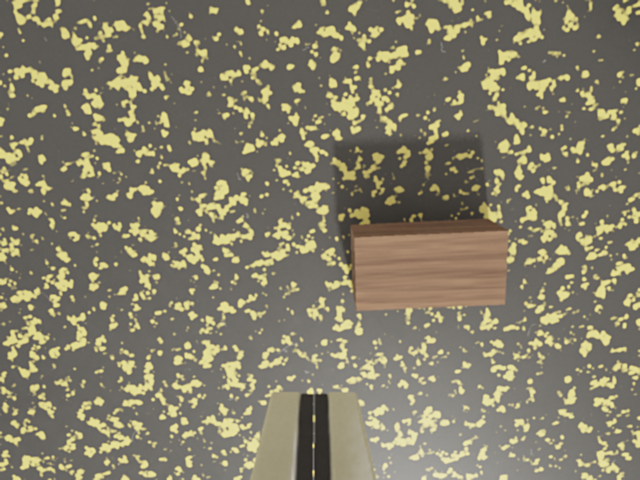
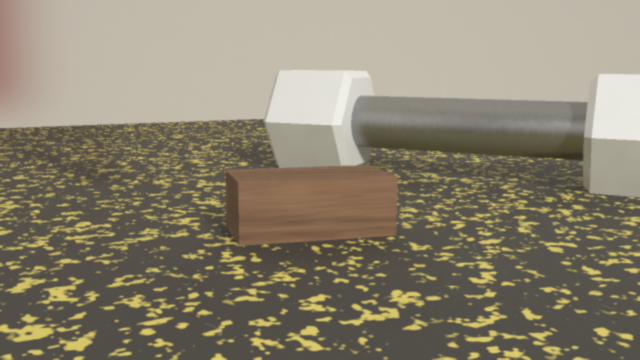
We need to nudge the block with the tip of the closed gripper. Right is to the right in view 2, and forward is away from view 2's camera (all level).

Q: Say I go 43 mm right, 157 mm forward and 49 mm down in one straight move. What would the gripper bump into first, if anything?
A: The dumbbell
